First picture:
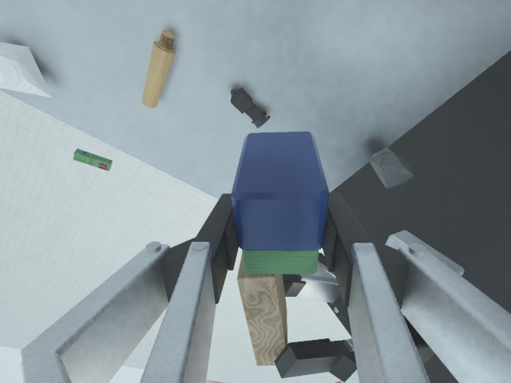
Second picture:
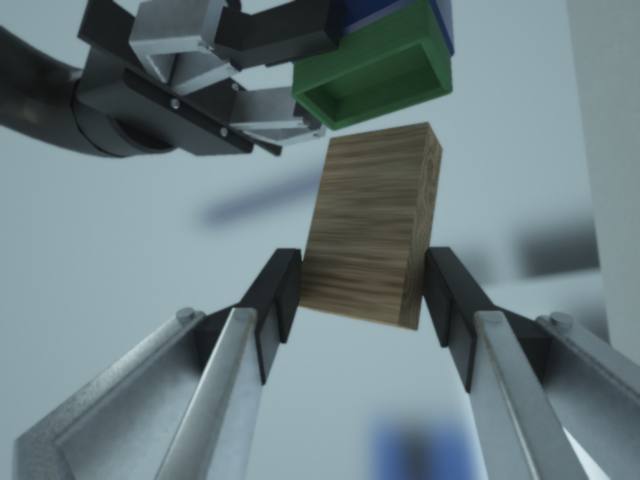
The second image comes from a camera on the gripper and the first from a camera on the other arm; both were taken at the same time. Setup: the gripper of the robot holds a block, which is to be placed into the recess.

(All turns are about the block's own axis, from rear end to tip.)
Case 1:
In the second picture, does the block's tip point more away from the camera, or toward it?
Away
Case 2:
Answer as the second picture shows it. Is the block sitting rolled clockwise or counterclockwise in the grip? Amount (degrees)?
27.2° counterclockwise
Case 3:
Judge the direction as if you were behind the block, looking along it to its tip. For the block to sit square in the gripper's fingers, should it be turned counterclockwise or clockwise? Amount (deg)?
27.2° clockwise
